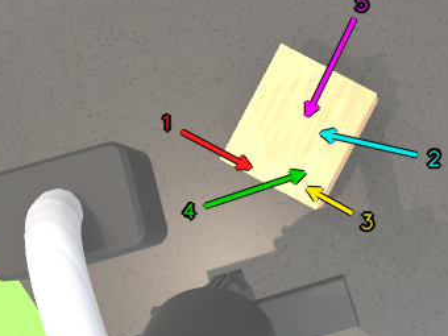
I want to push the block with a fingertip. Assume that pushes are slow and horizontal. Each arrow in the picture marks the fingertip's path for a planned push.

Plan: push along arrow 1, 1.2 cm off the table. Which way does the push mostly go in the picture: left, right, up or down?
right

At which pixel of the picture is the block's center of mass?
(302, 129)

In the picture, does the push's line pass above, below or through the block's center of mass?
Below it

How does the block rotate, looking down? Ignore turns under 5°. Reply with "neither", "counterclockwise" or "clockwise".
counterclockwise
